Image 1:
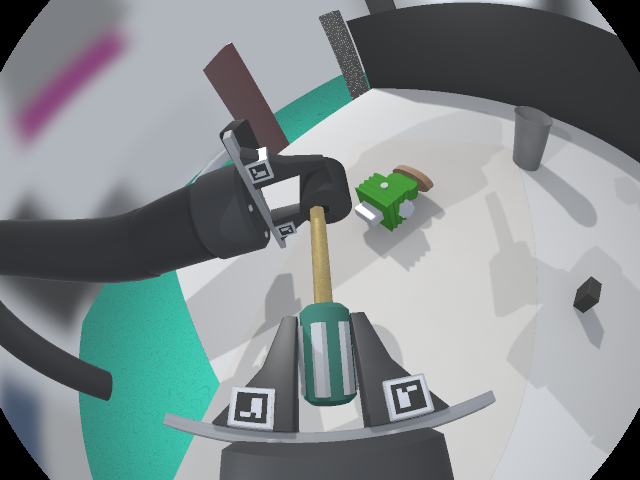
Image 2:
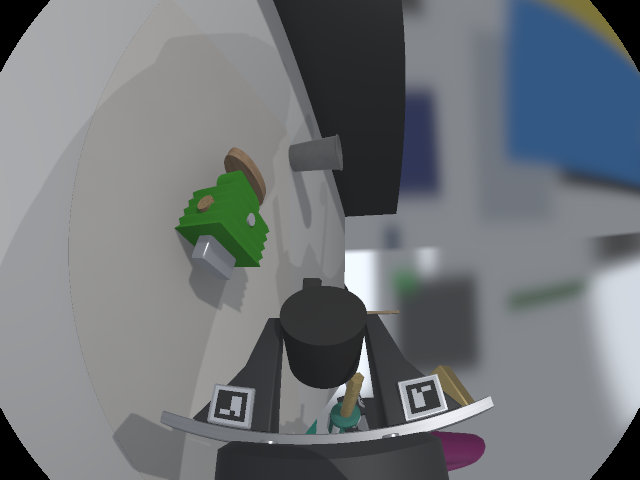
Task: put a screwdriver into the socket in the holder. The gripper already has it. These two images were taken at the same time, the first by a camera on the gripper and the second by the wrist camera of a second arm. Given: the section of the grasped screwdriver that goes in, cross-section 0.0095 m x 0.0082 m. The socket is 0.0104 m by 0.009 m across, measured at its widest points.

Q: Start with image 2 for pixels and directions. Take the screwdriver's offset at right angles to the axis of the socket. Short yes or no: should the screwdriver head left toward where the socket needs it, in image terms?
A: Yes
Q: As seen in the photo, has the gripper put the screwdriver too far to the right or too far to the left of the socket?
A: It has put it too far to the right.
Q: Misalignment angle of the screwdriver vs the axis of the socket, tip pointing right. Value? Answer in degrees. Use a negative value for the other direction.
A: +2
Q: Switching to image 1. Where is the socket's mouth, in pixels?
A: (323,210)
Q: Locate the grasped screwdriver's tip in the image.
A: (317,209)
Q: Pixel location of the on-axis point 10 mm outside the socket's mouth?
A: (324,221)
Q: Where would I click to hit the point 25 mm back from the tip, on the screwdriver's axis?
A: (319,244)
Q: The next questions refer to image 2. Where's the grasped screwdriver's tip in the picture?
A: (356,377)
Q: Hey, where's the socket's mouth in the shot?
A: (320,362)
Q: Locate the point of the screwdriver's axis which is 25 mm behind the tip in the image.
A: (351,394)
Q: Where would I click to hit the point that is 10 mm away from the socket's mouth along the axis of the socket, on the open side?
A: (321,371)
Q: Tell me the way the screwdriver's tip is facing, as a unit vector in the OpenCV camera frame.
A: [0.02, -0.91, -0.42]
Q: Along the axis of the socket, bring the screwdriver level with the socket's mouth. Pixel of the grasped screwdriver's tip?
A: (359,362)
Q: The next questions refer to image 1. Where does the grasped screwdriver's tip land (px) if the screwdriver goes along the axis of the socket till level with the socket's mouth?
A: (315,191)
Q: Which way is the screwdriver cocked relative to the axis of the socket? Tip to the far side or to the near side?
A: near side
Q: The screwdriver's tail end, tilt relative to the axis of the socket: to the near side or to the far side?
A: far side
